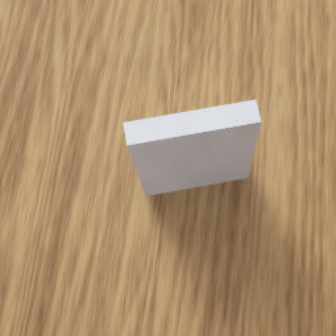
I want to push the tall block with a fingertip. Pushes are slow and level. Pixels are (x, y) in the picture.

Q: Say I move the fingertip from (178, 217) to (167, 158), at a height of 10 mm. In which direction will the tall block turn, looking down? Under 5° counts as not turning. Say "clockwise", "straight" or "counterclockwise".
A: clockwise
